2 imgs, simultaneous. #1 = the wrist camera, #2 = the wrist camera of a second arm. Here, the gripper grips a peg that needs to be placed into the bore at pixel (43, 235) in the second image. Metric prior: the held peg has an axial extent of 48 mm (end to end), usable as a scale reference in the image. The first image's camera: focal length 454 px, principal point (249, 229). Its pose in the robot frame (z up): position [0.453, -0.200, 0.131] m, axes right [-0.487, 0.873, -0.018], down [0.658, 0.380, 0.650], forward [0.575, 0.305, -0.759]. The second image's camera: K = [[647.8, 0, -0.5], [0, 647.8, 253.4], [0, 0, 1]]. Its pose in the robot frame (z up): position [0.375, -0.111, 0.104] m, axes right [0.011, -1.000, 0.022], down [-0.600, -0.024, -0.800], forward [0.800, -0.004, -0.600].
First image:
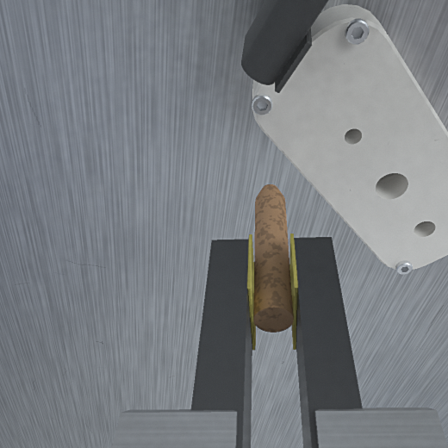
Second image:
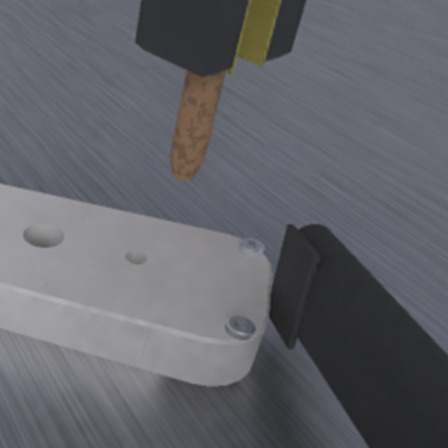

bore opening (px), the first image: (391, 186)
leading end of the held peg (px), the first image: (270, 191)
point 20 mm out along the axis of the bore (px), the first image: (407, 227)
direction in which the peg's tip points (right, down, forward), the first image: [0.02, -0.65, 0.76]
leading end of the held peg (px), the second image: (183, 175)
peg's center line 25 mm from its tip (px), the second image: (203, 81)
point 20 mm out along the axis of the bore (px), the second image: (49, 163)
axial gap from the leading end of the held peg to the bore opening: 9 mm
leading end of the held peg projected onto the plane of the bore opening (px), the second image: (176, 205)
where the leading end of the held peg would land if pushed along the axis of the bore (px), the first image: (269, 174)

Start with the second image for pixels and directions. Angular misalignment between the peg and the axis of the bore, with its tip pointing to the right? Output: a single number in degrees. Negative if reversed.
0

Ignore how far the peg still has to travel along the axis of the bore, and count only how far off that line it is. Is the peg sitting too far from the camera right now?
Yes

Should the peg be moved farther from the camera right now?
No

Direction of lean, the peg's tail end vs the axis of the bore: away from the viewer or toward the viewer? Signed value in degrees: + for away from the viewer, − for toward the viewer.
0
